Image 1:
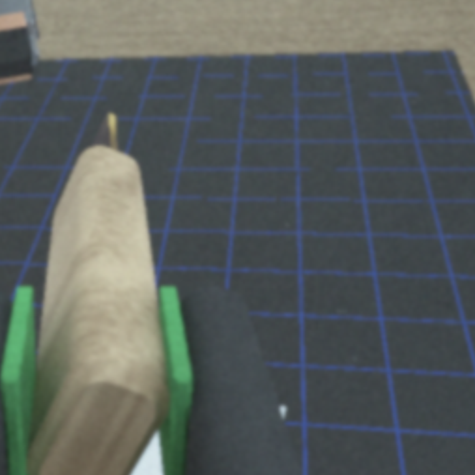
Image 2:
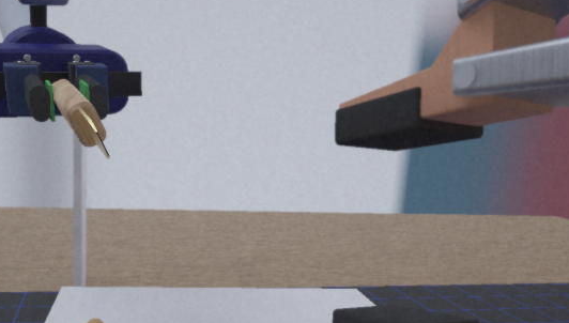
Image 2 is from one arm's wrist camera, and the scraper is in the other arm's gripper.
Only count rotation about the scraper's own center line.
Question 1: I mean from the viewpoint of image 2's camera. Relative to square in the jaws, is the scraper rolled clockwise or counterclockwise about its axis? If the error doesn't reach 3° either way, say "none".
Counterclockwise

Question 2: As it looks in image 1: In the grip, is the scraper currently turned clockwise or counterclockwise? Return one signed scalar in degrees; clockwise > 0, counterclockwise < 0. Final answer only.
24

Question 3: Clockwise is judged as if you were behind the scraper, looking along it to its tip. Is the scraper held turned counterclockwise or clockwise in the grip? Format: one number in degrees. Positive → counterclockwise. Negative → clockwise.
-24

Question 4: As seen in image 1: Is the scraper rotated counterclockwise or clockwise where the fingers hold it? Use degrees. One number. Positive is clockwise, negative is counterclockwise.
24

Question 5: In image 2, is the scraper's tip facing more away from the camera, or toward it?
Toward
